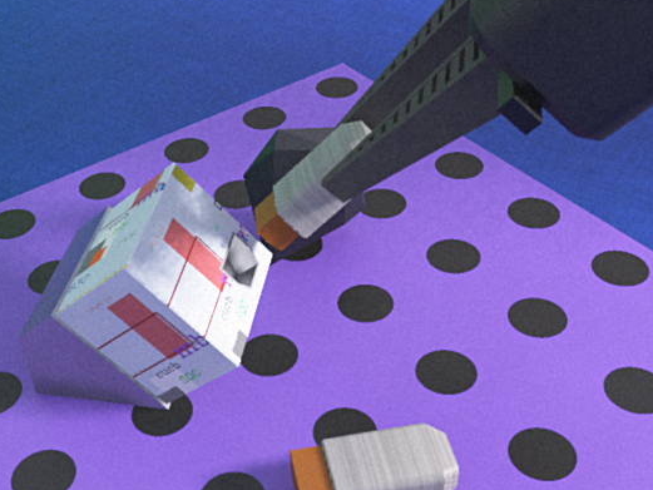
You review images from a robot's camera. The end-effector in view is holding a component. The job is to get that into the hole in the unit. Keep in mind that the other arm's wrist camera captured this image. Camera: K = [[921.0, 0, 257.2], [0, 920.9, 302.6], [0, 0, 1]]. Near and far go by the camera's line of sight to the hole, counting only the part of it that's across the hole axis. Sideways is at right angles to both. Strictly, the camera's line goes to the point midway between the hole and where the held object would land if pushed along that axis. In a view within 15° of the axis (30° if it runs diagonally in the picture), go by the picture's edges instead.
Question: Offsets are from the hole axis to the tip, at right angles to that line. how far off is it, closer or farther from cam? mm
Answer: farther, 9.7 mm

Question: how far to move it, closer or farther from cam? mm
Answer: closer, 9.7 mm

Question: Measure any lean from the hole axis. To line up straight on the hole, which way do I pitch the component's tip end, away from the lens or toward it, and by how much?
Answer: Away from the lens, 16°

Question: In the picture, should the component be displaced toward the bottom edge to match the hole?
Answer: Yes

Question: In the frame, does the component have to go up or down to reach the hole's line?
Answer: It has to go down in the frame.

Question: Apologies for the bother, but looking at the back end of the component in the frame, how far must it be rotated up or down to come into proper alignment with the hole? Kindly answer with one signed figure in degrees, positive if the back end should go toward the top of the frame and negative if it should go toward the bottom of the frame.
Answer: -9°

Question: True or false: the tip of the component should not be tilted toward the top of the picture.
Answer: False
